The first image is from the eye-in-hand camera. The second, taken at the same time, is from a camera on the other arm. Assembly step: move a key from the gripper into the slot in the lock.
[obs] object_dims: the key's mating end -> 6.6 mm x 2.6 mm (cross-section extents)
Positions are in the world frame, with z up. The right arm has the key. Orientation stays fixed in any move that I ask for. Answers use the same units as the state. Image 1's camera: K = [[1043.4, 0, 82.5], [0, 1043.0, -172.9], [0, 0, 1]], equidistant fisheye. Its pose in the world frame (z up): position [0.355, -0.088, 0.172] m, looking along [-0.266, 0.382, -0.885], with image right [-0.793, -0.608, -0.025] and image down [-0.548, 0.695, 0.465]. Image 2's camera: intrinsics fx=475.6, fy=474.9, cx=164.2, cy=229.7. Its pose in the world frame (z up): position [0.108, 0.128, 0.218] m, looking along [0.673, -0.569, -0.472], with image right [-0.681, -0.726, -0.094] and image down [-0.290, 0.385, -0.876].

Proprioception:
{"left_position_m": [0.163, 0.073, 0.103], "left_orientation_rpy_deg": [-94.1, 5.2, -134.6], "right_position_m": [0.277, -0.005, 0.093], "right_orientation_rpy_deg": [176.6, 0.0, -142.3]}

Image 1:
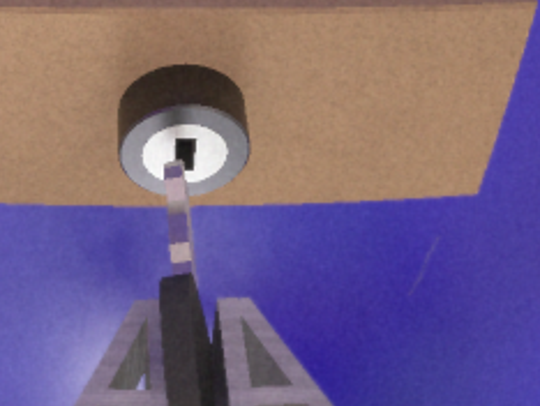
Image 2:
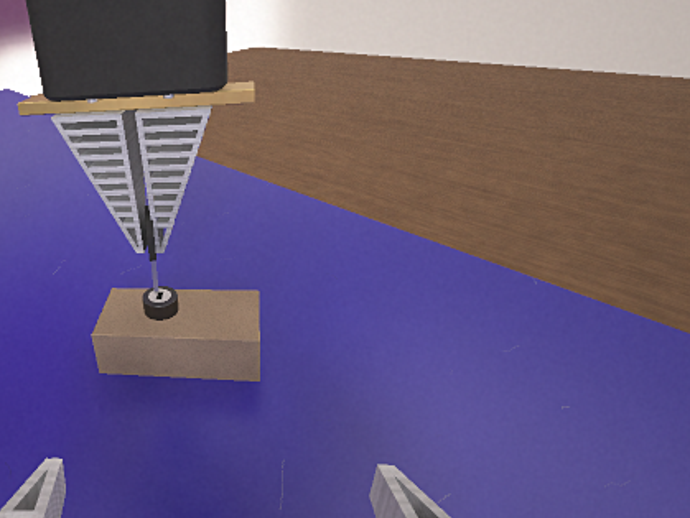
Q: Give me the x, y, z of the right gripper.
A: [0.277, -0.005, 0.093]

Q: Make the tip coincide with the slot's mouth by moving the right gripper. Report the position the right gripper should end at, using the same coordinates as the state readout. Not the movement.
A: [0.276, -0.006, 0.091]

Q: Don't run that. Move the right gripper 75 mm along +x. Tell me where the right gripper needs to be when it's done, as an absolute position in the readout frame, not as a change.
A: [0.352, -0.005, 0.093]
